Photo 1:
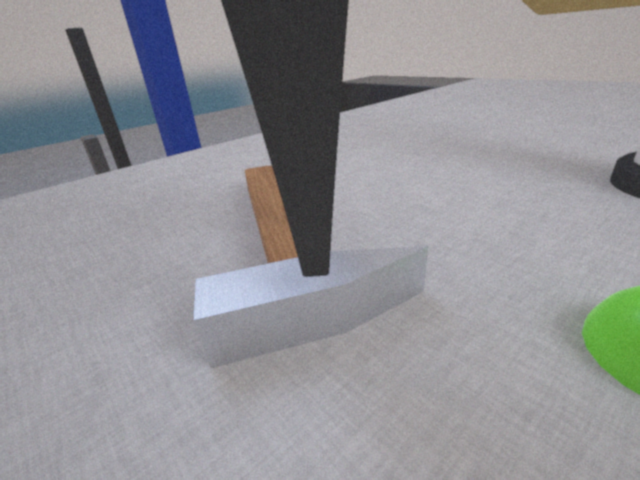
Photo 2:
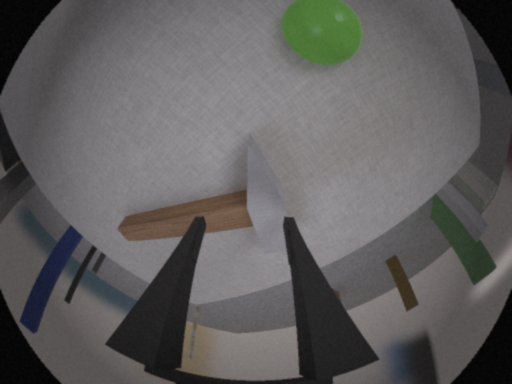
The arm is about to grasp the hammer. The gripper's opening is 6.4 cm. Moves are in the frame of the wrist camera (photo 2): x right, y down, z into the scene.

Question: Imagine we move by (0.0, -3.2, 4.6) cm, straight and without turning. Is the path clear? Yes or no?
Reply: No

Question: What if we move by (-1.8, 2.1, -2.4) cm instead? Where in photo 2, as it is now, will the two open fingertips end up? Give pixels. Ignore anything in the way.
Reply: (175, 252) and (262, 257)

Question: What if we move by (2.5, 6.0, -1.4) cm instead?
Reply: (235, 294) and (311, 291)

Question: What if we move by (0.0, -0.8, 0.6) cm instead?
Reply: (207, 210) and (282, 210)

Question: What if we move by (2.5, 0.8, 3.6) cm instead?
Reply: (239, 222) and (301, 221)
